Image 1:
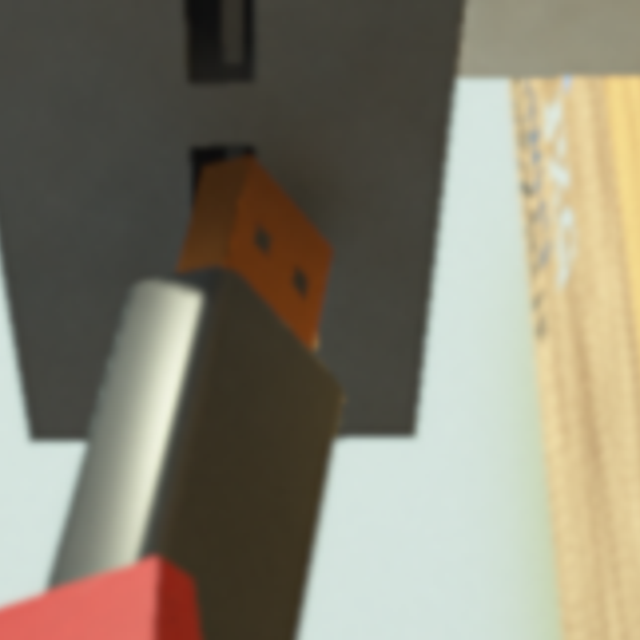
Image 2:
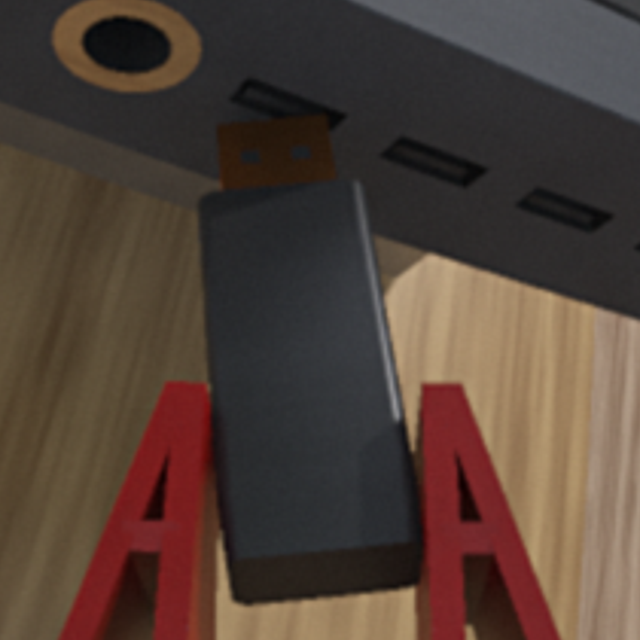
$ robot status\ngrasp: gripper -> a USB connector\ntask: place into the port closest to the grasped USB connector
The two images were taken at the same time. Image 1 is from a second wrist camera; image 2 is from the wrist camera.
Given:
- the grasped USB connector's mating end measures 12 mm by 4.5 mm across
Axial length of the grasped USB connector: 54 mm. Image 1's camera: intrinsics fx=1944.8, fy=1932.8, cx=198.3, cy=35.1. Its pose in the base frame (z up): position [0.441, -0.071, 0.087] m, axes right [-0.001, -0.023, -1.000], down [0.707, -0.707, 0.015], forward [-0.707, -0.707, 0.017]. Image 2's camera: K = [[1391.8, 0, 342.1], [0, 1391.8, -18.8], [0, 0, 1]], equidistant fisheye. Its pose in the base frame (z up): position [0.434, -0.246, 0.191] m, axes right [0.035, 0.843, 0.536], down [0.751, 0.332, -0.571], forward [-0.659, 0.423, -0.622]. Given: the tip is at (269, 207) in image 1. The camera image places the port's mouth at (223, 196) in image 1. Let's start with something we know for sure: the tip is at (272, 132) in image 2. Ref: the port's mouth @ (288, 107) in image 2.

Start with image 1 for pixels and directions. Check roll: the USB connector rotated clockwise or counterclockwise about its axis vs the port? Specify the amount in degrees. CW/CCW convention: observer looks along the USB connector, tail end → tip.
counterclockwise, 32 degrees
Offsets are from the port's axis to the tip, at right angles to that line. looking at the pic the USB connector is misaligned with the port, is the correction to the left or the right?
to the left
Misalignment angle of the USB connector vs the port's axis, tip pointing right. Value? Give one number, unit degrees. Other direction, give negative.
12
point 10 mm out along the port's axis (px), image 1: (224, 305)
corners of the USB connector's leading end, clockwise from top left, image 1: (202, 165), (252, 151), (335, 248), (286, 259)
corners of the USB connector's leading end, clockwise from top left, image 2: (215, 122), (326, 112), (327, 142), (218, 152)
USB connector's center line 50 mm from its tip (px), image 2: (321, 537)
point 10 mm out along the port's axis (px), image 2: (285, 184)
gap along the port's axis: 1.2 mm
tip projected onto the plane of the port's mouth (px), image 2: (272, 124)
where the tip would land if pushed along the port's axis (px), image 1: (269, 195)
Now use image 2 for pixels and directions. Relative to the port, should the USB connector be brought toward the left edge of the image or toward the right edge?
It should be brought toward the right edge.
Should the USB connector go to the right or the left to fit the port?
It should go to the right.
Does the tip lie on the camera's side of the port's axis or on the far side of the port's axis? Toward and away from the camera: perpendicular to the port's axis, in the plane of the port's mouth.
far side
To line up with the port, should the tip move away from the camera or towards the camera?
towards
